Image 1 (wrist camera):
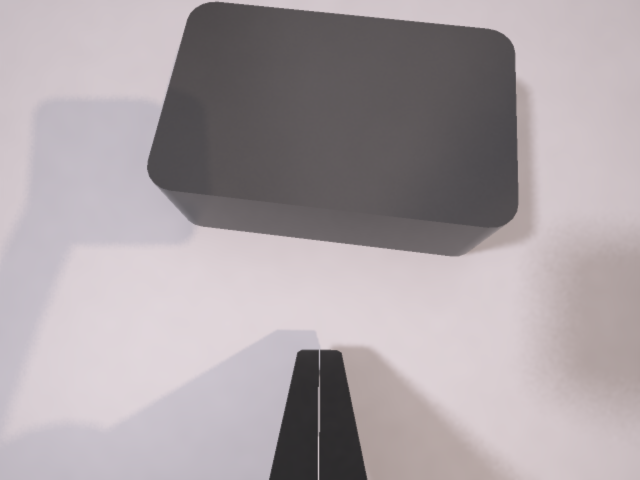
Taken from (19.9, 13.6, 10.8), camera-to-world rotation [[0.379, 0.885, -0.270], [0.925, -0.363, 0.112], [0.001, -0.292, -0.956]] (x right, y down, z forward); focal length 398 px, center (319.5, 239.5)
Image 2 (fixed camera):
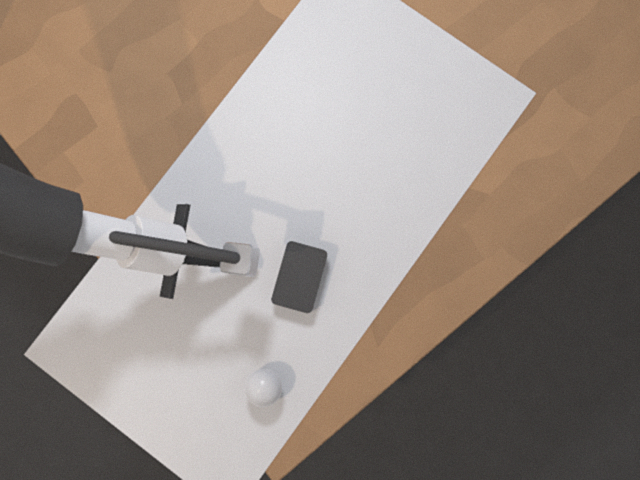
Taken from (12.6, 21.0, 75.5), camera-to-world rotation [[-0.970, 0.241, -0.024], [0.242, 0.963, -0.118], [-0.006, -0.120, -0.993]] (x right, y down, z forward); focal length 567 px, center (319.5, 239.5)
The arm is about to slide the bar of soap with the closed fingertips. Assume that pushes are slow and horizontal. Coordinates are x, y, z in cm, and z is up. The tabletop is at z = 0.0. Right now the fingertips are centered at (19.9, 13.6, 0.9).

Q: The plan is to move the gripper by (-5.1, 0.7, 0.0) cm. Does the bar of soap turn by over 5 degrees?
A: Yes
